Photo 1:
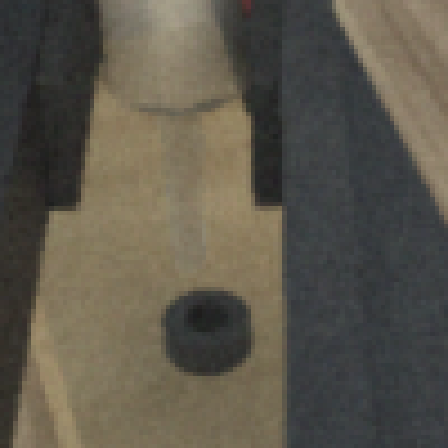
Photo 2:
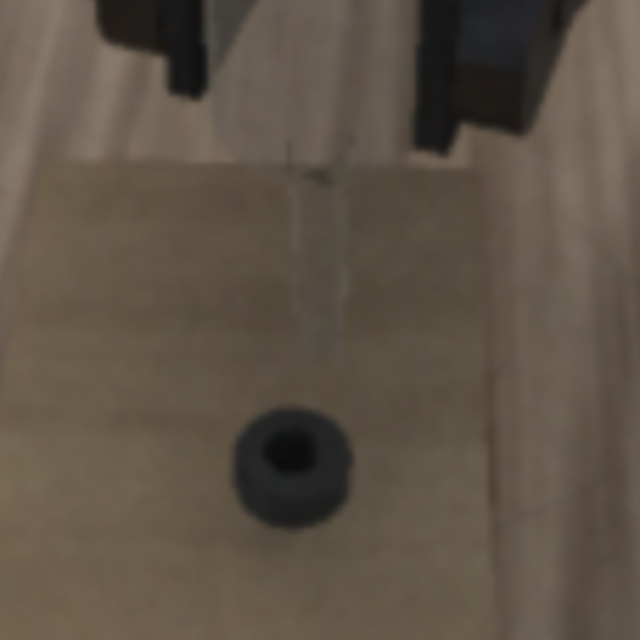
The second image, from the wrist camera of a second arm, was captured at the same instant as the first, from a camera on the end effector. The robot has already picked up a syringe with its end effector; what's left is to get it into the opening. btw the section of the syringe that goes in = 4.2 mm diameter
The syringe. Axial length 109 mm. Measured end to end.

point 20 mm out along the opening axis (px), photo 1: (197, 168)
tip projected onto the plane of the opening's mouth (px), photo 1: (194, 337)
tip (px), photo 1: (189, 261)
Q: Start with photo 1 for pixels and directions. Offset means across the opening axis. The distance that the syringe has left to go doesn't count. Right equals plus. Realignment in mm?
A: 1 mm
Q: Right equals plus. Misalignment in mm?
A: -1 mm
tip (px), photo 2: (319, 341)
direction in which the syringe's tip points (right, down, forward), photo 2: [-0.01, 0.68, 0.73]
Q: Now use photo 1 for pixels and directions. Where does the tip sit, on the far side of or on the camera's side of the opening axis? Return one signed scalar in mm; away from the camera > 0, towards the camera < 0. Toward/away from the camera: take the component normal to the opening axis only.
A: -3
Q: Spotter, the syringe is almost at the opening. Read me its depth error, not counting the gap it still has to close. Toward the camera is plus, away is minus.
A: +3 mm
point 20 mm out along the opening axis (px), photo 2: (291, 282)
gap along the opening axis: 11 mm
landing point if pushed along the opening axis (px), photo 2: (318, 425)
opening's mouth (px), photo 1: (206, 316)
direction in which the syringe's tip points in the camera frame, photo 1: [0.01, 0.83, 0.56]
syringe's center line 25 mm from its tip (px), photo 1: (177, 57)
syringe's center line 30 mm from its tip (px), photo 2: (319, 36)
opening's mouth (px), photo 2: (292, 451)
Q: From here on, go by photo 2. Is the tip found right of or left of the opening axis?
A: right
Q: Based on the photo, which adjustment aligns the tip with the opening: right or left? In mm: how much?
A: left, 2 mm
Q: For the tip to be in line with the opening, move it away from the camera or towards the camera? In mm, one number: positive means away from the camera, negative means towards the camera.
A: -3
